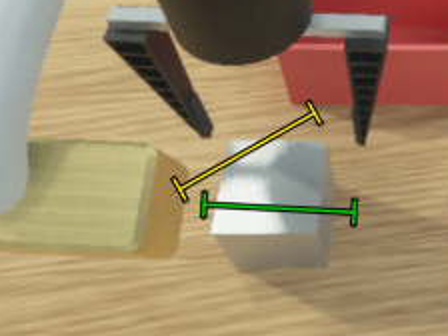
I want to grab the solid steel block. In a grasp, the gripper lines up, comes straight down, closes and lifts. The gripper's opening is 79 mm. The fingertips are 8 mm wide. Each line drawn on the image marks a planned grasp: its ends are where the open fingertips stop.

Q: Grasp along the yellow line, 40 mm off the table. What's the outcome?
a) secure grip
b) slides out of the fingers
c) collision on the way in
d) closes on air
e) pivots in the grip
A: b
